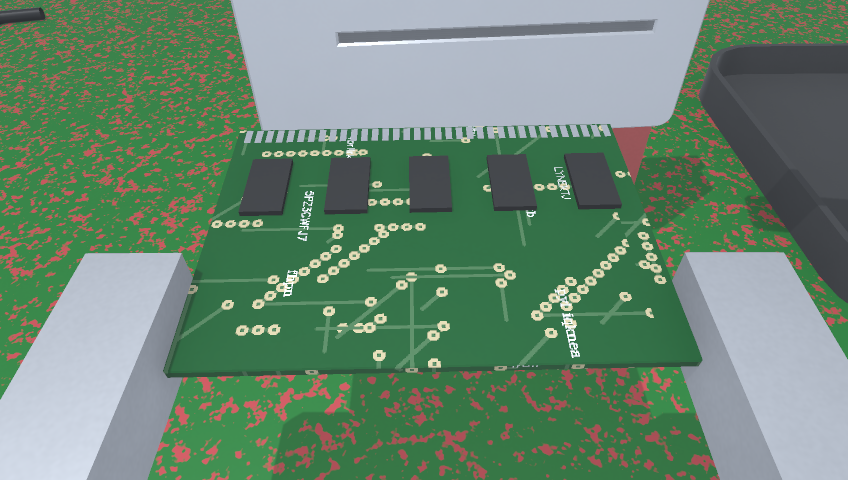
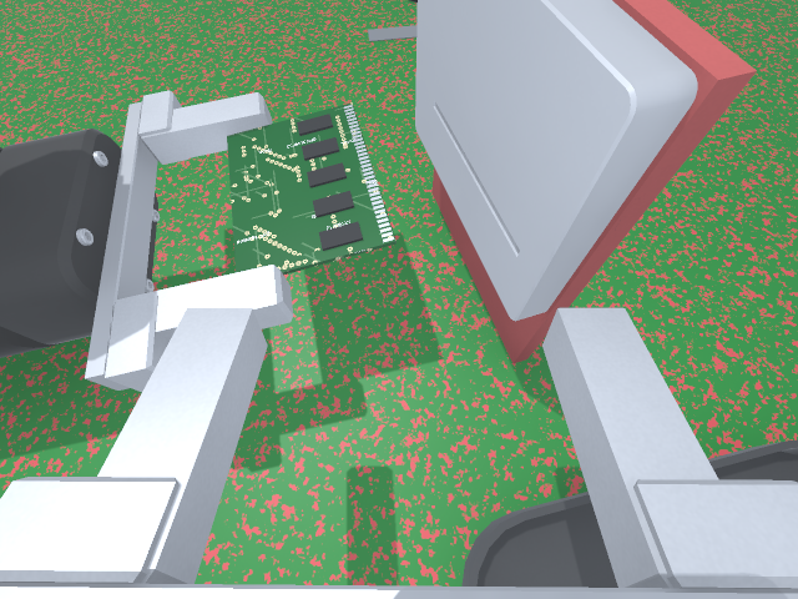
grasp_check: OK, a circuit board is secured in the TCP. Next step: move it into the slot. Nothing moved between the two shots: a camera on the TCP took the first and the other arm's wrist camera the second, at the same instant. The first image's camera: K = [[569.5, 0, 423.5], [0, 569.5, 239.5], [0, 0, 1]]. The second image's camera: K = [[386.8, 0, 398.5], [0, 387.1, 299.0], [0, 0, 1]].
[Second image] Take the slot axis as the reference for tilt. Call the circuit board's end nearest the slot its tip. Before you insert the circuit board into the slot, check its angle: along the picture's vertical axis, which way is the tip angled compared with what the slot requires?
Up
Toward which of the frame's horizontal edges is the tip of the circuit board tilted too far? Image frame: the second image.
Toward the top edge
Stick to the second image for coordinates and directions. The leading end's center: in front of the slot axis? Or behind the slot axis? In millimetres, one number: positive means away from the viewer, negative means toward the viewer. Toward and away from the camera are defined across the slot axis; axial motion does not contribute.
+17.5
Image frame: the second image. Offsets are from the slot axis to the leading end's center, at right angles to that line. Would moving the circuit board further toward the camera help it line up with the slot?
Yes
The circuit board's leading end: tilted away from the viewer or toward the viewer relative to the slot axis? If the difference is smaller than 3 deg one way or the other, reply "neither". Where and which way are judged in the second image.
Toward
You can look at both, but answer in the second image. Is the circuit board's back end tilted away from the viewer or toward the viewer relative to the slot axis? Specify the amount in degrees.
6 deg away
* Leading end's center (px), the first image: [425, 130]
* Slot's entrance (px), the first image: [498, 32]
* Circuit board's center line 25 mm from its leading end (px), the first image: [428, 223]
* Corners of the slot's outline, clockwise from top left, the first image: [341, 34], [652, 21], [649, 31], [342, 44]
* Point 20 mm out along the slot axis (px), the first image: [514, 73]
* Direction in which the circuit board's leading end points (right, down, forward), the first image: [-0.02, -0.74, 0.67]
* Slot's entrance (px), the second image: [470, 168]
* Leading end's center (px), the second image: [372, 165]
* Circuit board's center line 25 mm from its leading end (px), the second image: [305, 183]
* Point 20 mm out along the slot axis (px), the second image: [413, 182]
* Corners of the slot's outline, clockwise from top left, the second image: [434, 101], [517, 248], [515, 252], [434, 107]
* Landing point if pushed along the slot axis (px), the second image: [448, 146]
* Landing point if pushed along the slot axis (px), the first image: [416, 61]
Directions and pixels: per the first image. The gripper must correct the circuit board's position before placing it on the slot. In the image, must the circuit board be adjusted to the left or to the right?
To the right
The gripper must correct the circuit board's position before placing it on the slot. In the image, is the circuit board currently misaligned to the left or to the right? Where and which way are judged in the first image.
To the left
